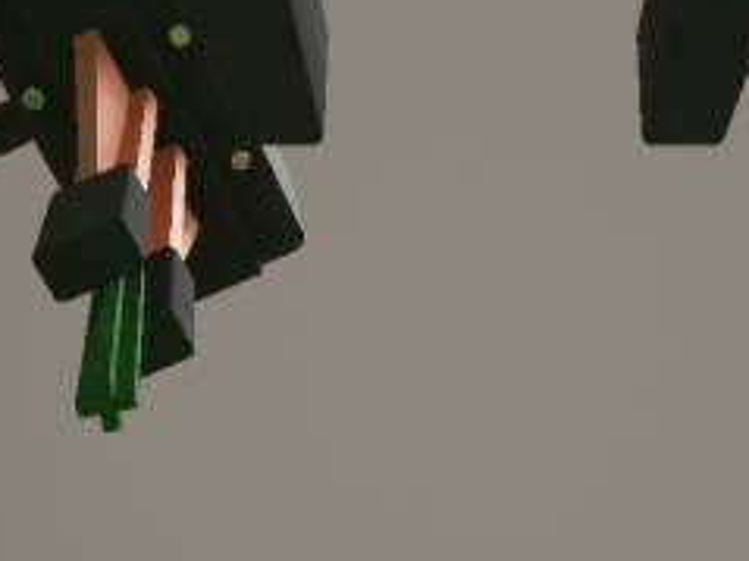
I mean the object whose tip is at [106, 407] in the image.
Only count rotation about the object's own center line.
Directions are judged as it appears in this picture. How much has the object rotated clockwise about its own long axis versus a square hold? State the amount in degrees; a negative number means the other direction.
16
